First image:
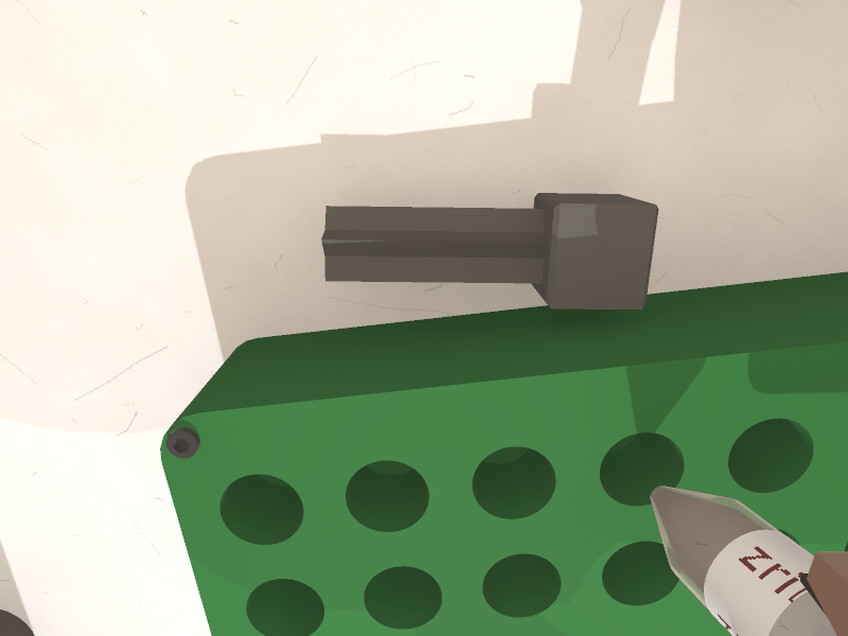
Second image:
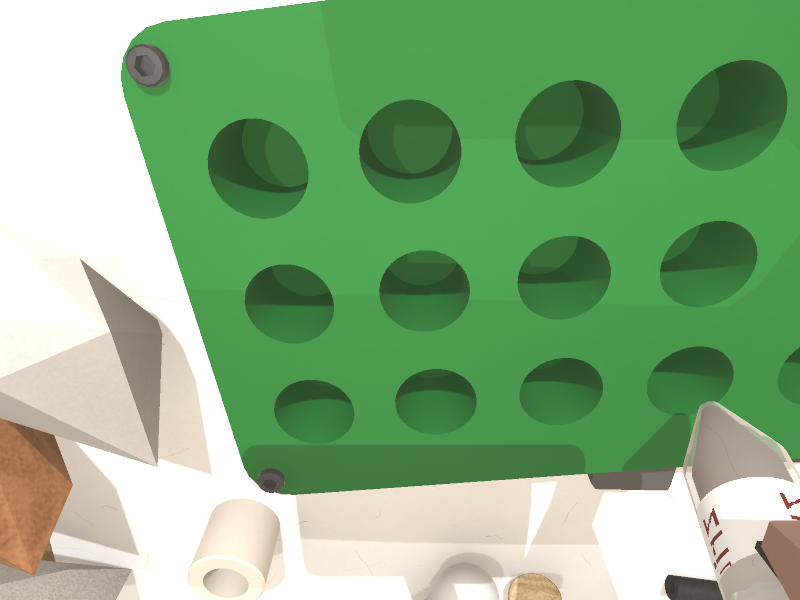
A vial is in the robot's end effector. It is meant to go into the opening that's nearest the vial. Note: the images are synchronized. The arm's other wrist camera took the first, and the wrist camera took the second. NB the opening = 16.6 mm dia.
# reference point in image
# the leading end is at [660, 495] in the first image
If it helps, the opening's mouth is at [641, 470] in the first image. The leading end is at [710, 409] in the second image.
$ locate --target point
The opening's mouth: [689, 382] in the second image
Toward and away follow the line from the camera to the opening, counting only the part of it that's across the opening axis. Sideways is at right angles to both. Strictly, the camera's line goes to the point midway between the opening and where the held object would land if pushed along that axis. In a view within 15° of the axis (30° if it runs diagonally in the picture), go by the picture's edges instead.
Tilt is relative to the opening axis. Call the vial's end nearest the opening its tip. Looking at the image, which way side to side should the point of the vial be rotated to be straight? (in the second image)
Left

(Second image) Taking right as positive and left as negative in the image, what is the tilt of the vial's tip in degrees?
10°

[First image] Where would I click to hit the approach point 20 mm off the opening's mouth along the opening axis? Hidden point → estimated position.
[688, 538]

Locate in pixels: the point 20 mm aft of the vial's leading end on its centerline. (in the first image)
[738, 565]

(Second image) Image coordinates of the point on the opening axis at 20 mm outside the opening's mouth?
[746, 453]

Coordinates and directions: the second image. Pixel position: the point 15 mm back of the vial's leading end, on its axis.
[737, 473]

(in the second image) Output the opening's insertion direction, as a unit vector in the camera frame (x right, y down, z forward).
[0.01, -0.45, 0.89]

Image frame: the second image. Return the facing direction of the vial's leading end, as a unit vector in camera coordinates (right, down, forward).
[0.19, -0.51, 0.84]

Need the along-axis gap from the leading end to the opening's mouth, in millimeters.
8.4 mm

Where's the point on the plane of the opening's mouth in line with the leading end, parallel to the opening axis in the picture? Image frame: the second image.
[689, 382]

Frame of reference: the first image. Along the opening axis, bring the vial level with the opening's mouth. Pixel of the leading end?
[642, 469]
